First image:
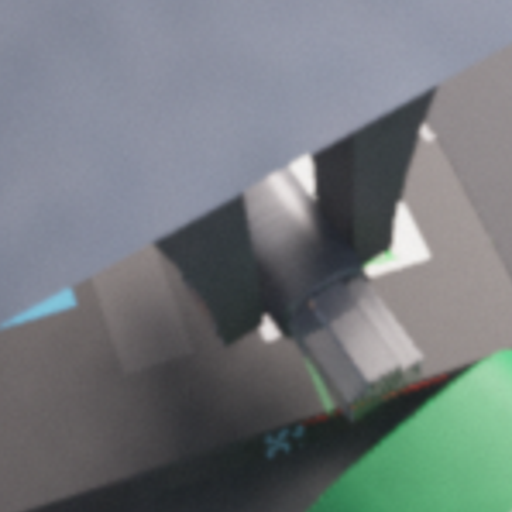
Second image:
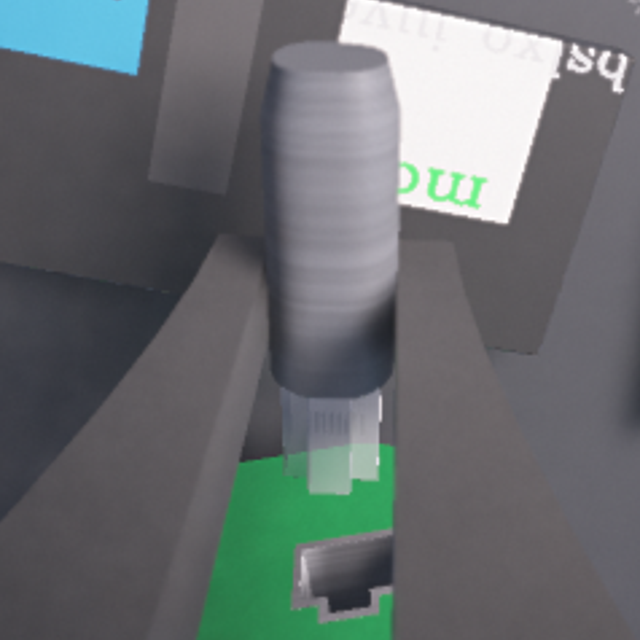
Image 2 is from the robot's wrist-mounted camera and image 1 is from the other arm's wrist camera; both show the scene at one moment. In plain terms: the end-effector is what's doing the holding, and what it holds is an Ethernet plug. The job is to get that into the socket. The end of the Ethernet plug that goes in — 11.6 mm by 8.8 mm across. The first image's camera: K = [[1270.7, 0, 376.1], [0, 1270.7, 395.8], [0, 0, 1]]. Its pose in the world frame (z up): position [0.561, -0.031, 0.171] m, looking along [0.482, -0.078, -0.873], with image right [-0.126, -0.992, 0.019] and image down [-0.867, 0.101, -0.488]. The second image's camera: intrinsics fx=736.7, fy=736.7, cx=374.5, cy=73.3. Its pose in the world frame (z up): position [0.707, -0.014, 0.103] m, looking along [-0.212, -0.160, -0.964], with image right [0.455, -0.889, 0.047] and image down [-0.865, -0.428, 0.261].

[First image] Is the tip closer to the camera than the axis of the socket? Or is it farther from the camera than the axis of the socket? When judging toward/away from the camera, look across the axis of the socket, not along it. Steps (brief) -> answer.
The first image: tip at [386, 390], socket at [449, 426]
The second image: tip at [333, 457], socket at [348, 566]
Let g be the gap along the axis, d the offset away from the first image's camera, and s the offset downward in the first image
s ≈ 2.2 mm
In the first image it looks 9.3 mm out along the axis: 0.96 g - 0.29 d = 9.3
In the second image it looks 11.8 mm out along the axis: 0.67 g + 0.63 d + 0.4 s = 11.8
Solving: g = 11.3 mm, d = 5.3 mm
Answer: farther
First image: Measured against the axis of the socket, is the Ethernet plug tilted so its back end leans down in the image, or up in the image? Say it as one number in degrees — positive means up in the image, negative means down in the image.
11
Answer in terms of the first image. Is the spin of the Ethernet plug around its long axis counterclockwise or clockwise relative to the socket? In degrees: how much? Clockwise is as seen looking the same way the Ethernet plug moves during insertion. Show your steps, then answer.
Across its tip, its midline runs from [350, 413] to [422, 368]
Matched to the socket, that would run from [350, 411] to [422, 370]
So it's rolled about 5° clockwise
Answer: clockwise, 5°
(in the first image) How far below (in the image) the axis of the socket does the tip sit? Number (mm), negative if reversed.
2.2
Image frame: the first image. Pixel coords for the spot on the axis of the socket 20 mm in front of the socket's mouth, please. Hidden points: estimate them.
[342, 327]
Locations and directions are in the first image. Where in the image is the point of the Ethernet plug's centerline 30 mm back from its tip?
[268, 226]
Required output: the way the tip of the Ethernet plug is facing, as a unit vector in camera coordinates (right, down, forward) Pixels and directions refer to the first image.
[0.55, 0.77, -0.32]
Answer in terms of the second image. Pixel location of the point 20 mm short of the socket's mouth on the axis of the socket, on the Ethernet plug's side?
[320, 434]
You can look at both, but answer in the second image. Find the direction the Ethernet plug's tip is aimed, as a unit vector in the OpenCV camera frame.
[-0.02, 0.94, 0.34]
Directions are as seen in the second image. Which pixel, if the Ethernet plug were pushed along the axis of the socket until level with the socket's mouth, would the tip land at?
[347, 527]
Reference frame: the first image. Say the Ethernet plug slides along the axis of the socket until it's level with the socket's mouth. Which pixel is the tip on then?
[446, 447]
